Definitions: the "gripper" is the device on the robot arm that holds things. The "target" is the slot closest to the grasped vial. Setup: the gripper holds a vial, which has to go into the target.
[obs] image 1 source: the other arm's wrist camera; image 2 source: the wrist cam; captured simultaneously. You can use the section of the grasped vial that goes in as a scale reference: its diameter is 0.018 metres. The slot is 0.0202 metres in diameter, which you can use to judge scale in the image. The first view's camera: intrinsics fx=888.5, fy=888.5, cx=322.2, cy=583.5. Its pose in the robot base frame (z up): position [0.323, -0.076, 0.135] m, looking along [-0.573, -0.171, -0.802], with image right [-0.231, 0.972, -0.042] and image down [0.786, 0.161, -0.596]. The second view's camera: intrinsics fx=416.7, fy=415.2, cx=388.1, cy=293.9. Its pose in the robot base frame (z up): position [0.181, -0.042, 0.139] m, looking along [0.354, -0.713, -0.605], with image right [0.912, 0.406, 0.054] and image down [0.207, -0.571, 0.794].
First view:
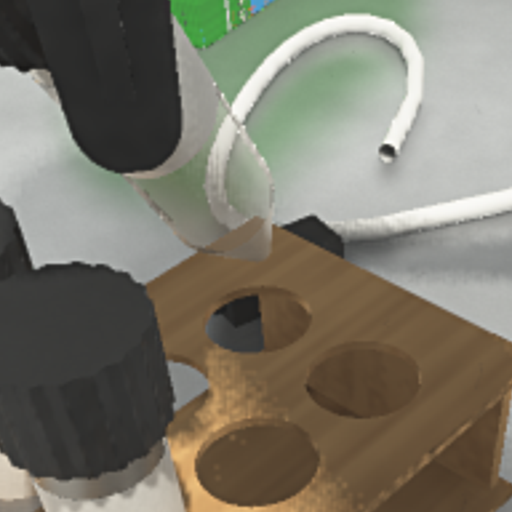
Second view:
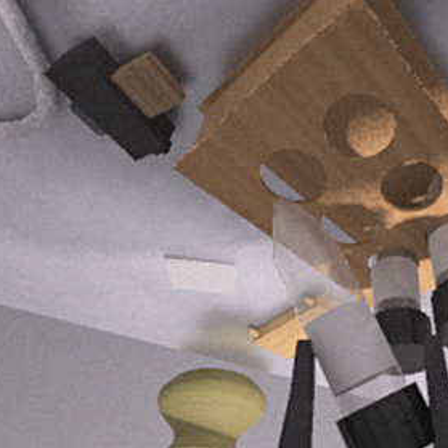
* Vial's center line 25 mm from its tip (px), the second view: (317, 276)
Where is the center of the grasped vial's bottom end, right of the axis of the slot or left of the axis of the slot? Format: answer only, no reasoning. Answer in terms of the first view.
Right
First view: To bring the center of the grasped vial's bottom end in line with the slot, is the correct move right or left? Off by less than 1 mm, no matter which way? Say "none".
Left
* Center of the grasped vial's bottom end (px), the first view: (259, 250)
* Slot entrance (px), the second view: (294, 178)
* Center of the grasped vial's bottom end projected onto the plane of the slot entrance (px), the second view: (285, 173)
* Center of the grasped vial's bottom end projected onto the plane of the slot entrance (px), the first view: (265, 310)
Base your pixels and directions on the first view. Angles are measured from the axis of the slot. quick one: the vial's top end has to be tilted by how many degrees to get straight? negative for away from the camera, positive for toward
-26.4°
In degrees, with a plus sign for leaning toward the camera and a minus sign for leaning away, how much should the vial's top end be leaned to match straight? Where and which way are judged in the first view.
-26.4°
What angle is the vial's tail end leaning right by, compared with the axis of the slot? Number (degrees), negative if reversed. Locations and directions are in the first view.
-18.5
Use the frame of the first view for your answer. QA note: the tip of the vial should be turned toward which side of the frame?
Left
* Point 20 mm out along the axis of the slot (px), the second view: (288, 223)
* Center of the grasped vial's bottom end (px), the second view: (281, 200)
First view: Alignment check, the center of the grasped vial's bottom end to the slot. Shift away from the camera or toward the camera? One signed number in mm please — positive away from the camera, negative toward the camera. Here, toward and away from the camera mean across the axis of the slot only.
-2.4
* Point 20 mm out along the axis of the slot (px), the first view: (245, 219)
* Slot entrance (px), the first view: (257, 318)
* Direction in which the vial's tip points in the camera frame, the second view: [-0.44, -0.87, 0.22]
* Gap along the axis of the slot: 12.5 mm
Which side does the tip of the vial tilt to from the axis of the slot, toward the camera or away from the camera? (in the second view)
Toward
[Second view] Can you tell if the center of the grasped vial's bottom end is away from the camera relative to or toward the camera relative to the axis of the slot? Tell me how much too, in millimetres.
Toward, 1.1 mm
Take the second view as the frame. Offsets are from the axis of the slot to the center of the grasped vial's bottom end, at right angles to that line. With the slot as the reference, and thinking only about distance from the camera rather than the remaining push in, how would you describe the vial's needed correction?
Further from the camera
